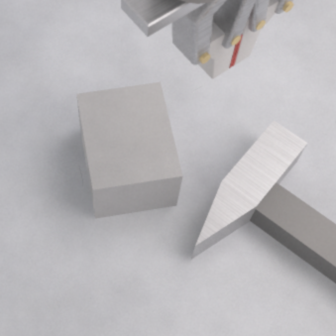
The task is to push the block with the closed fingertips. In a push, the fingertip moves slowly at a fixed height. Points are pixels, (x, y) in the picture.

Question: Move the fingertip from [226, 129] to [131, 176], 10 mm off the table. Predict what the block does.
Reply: It slides, and turns clockwise by about 50° (seen from above).

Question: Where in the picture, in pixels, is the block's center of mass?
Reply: [127, 150]
